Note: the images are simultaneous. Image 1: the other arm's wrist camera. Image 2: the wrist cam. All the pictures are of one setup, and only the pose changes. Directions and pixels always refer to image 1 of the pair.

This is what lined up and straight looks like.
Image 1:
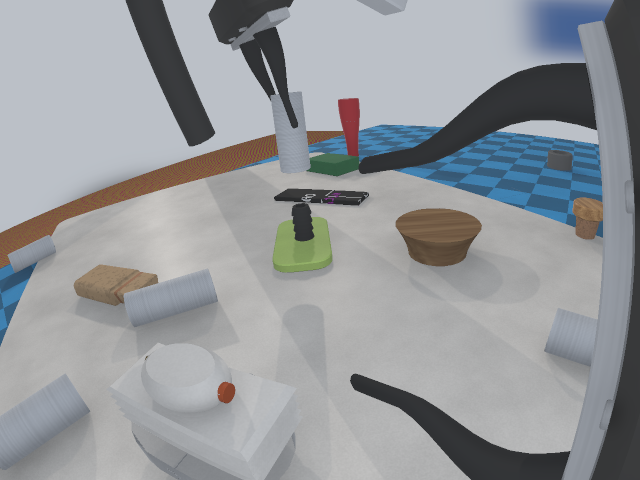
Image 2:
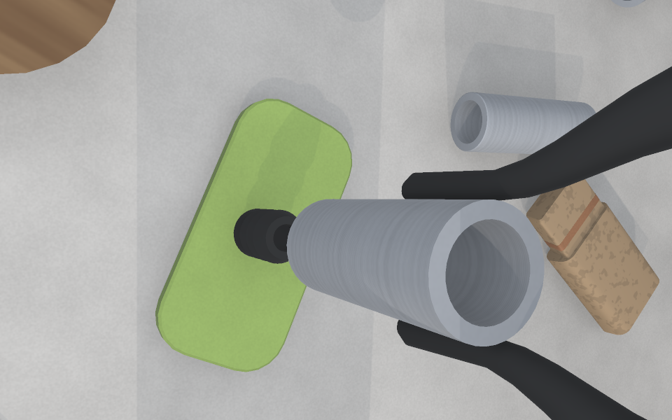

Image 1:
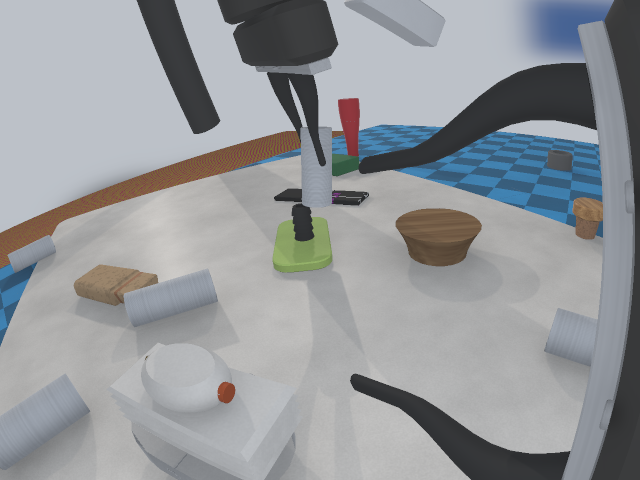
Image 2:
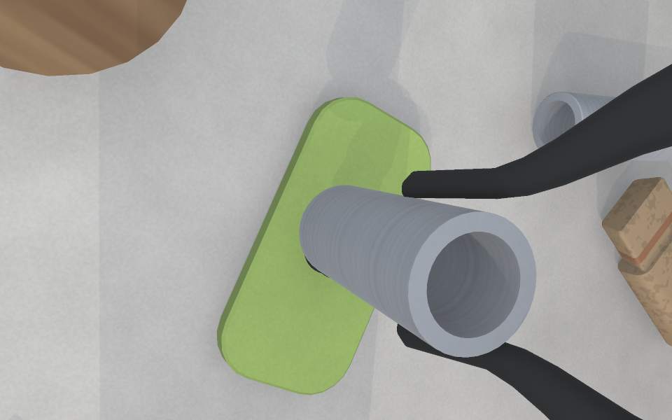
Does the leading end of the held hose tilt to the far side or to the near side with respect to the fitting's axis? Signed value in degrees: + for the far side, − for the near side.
-2
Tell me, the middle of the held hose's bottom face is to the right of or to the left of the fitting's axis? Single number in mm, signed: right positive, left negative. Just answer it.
11
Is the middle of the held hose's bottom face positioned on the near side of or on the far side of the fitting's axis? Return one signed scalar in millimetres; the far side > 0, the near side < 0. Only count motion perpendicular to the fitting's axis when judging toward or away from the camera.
-5
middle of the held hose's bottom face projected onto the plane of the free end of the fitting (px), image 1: [317, 205]
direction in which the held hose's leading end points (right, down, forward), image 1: [0.01, 0.92, 0.39]

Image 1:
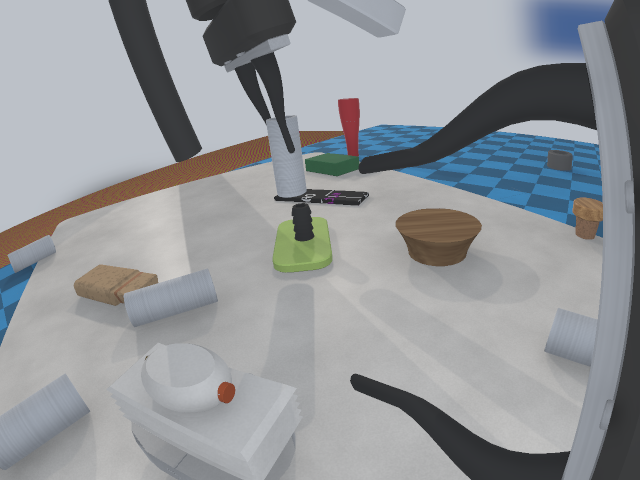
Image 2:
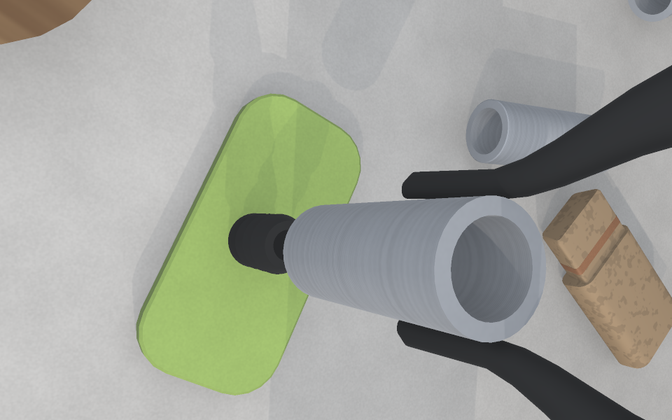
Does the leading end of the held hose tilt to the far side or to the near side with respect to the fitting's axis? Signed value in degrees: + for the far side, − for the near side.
1
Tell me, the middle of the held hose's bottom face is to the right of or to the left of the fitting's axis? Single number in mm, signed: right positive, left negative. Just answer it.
-4
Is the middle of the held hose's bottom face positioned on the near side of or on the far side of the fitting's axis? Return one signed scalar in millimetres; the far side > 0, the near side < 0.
-1
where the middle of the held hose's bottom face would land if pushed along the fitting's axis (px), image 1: [294, 207]
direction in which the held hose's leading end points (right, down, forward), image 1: [0.11, 0.89, 0.45]

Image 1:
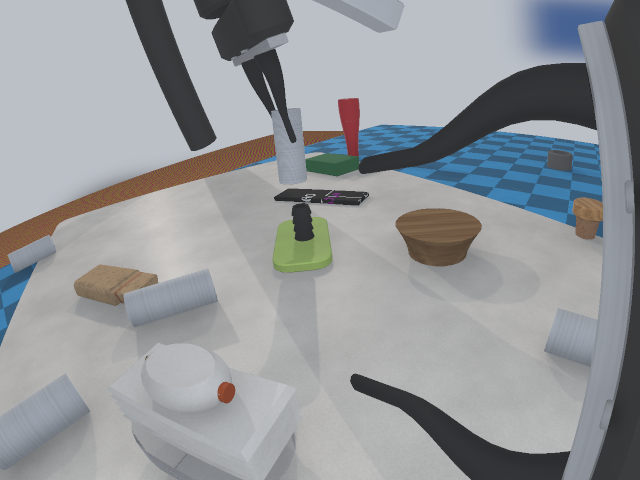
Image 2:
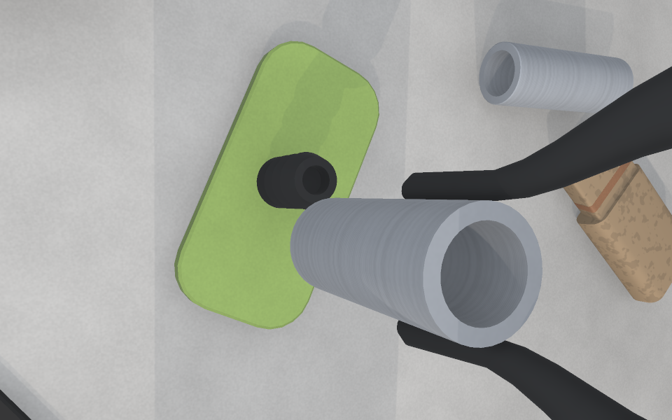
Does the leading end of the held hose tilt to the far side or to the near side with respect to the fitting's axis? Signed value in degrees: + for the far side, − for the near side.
-1
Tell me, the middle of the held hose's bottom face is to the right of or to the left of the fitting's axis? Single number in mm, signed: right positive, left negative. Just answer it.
-3
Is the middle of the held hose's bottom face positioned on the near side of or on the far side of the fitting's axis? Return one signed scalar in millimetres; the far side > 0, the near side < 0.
14
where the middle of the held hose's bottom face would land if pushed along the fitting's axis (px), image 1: [295, 200]
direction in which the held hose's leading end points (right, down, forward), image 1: [0.09, 0.91, 0.41]
